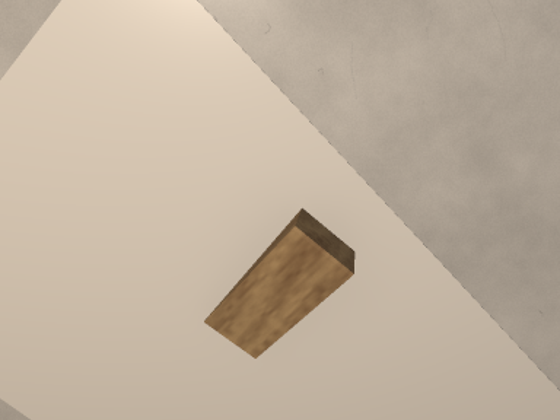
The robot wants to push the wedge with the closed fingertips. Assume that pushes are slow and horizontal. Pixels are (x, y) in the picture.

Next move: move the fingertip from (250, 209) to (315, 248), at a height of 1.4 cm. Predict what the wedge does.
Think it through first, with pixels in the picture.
In the picture, it goes mostly right.
The center of mass is at (289, 279).
The push's line passes above the center of mass.
Pushing right, above the center of mass, turns it clockwise.
Answer: It slides, and turns clockwise by about 35° (seen from above).
